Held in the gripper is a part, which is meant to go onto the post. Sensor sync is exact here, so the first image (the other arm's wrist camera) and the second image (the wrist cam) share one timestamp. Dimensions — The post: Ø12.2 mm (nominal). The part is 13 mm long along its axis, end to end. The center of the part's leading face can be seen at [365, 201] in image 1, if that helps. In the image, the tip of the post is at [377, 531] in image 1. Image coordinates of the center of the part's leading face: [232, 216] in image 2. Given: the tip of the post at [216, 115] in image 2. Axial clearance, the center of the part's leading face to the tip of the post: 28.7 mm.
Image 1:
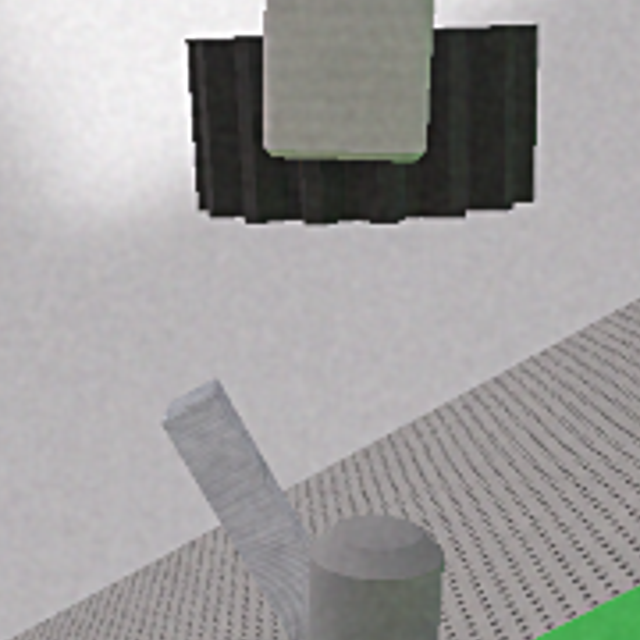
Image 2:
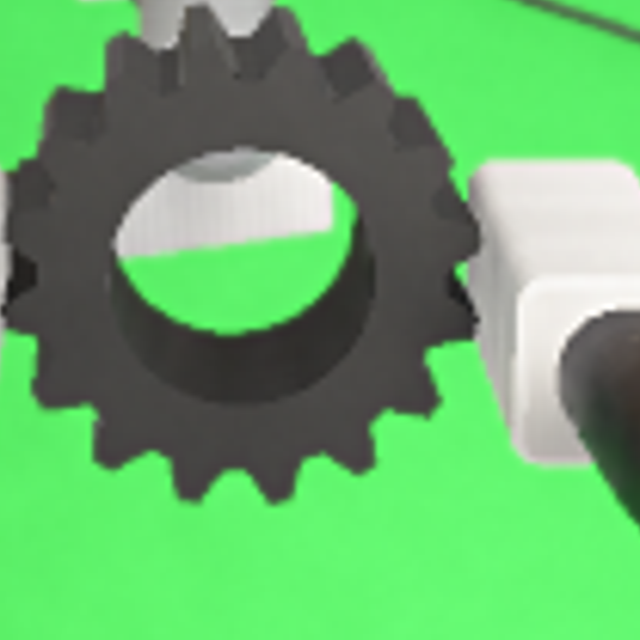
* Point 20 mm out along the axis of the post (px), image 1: [387, 309]
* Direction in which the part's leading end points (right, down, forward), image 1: [0.04, 0.93, 0.37]
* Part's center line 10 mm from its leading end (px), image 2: [240, 264]
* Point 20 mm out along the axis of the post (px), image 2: [223, 203]
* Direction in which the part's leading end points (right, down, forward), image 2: [-0.05, -0.15, 0.99]
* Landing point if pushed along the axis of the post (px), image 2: [220, 87]
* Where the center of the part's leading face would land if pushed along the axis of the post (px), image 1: [353, 528]
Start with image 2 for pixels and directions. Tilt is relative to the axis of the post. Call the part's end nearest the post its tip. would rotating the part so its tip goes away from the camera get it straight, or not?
no
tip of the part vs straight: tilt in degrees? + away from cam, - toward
+3°
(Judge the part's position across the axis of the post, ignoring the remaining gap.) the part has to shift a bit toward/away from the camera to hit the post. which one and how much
away, 2.1 mm
